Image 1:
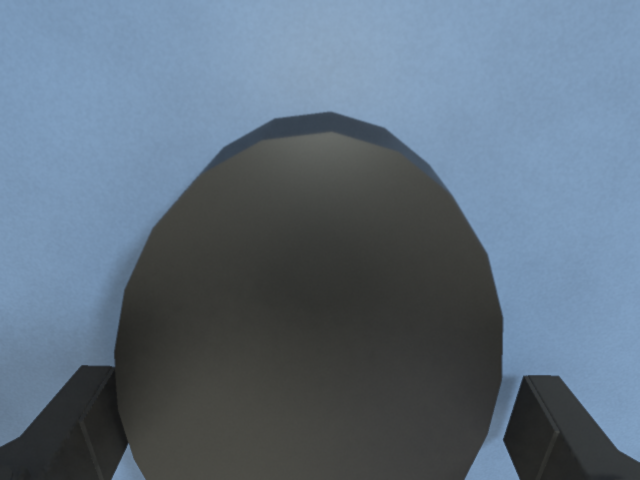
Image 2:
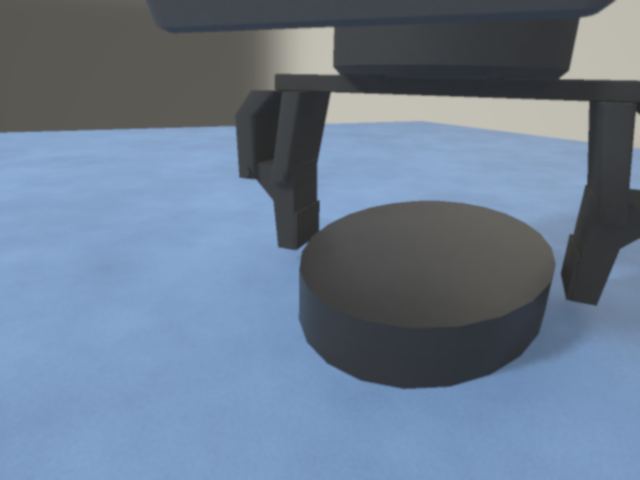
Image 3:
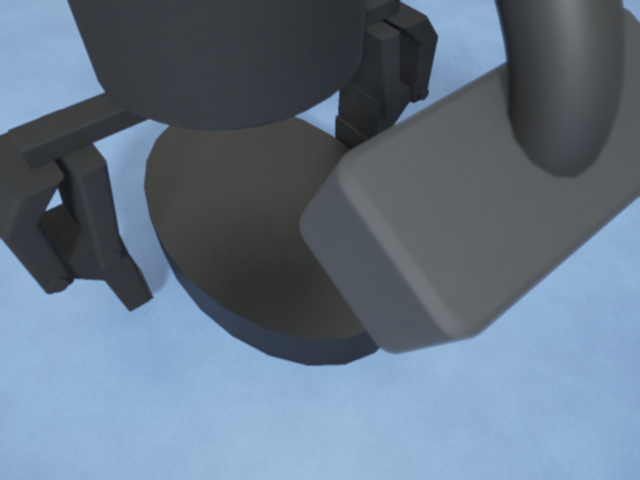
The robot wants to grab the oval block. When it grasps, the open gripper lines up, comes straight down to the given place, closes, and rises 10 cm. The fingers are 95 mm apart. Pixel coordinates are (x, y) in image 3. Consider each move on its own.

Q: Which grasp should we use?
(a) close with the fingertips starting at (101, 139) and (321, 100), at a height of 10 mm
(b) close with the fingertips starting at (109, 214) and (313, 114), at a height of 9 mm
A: (b)

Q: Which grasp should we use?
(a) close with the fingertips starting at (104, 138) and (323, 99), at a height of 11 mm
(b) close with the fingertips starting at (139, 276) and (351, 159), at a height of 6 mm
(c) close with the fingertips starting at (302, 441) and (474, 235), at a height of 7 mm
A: (b)

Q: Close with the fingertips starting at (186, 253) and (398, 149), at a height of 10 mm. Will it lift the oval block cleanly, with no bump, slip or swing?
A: No.

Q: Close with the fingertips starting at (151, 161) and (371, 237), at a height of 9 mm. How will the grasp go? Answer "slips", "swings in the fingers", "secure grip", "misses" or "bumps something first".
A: bumps something first

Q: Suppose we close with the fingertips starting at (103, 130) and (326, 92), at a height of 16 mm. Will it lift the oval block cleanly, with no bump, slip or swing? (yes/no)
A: no
